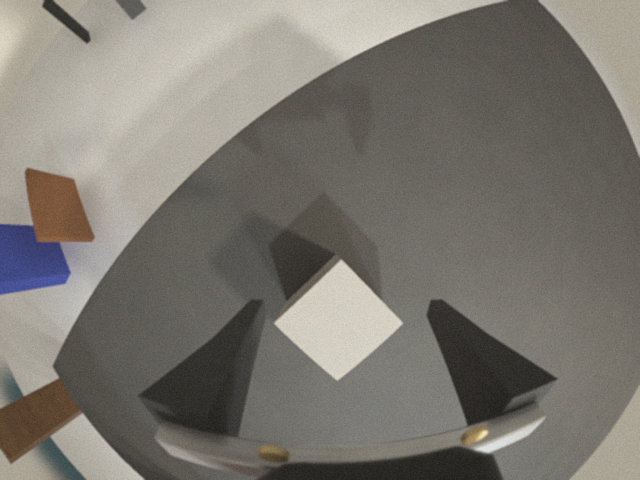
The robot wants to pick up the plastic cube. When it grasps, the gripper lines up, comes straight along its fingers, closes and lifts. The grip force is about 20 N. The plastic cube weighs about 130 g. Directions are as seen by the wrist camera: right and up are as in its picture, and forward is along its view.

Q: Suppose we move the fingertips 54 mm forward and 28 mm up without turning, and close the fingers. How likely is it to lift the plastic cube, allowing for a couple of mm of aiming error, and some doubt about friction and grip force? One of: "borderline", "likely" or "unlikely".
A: unlikely
